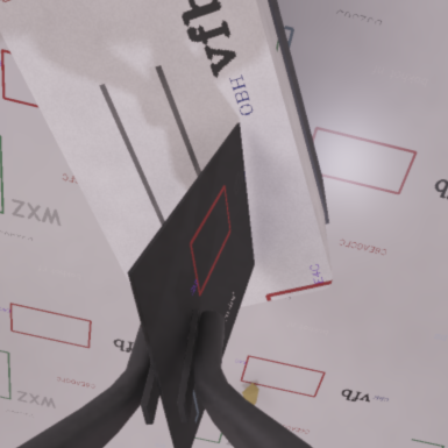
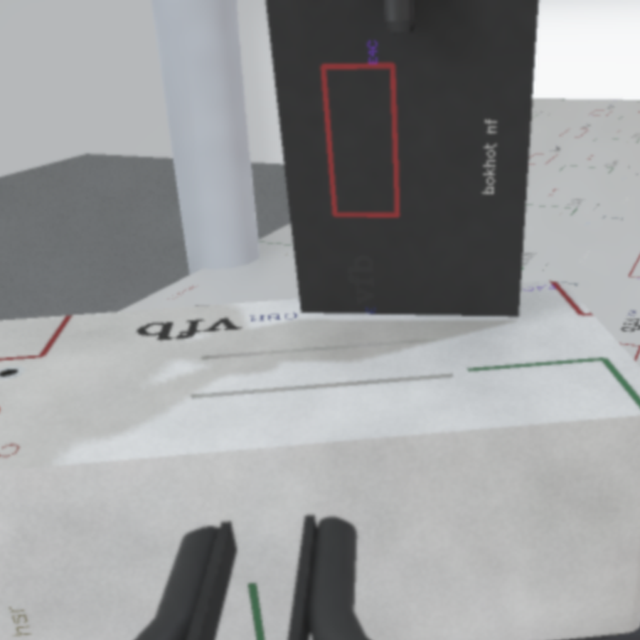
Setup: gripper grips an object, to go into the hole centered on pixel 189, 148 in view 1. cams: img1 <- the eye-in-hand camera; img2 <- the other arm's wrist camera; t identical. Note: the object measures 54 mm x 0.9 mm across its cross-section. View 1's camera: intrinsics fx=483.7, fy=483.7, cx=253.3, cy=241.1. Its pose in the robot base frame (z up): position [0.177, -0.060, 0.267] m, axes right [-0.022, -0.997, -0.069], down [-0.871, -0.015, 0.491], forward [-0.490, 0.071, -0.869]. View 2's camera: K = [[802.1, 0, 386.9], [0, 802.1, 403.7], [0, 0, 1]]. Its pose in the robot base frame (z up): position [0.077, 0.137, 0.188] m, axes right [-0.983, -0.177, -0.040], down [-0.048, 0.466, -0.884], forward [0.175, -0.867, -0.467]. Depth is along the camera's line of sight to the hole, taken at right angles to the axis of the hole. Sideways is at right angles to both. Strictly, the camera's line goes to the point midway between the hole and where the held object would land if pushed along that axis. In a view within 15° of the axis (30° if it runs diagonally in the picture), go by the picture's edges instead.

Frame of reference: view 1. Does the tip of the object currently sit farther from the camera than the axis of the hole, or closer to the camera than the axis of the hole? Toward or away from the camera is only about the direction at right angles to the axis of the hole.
Farther
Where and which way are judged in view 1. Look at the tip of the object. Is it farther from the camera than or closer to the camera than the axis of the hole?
Farther
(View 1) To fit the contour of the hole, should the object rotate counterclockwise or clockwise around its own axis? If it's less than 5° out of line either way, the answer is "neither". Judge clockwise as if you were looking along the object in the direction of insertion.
Counterclockwise
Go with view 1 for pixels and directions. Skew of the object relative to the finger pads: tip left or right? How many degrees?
Right, 12°
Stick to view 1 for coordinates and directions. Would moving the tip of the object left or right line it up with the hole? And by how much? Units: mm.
Left, 24.0 mm
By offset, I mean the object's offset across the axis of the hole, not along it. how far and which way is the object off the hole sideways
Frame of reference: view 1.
24.0 mm right
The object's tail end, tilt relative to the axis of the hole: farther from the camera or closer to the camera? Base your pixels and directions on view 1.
Farther
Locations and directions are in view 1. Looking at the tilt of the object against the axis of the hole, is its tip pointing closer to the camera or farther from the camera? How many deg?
Closer, 4°
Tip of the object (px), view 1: (247, 198)
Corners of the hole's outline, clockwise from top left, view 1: (155, 68), (161, 66), (219, 218), (213, 219)
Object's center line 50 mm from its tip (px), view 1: (208, 281)
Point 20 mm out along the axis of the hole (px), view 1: (177, 170)
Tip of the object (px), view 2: (408, 314)
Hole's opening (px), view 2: (321, 348)
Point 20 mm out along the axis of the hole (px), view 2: (313, 265)
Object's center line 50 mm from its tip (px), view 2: (402, 105)
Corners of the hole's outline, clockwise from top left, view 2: (202, 356), (437, 337), (438, 341), (201, 359)
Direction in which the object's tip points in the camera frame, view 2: [0.04, 0.82, 0.57]
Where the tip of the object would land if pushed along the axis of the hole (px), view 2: (408, 320)
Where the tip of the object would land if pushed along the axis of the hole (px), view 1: (247, 197)
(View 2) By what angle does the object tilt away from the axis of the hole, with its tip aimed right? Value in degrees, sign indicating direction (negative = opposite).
0
